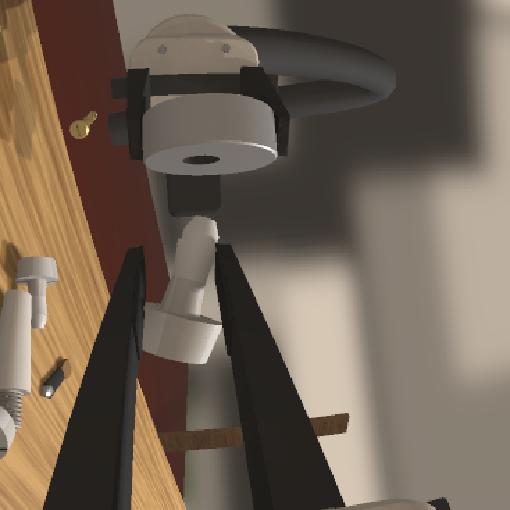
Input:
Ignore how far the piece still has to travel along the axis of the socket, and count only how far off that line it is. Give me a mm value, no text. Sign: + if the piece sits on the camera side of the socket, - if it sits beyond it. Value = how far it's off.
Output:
5

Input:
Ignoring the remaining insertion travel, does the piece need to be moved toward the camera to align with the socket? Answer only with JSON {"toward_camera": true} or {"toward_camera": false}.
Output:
{"toward_camera": false}

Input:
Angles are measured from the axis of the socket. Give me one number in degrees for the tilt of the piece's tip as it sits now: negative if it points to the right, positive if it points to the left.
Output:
-18°

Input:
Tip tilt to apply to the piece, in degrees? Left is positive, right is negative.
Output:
+18°

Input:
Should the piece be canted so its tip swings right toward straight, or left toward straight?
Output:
Left
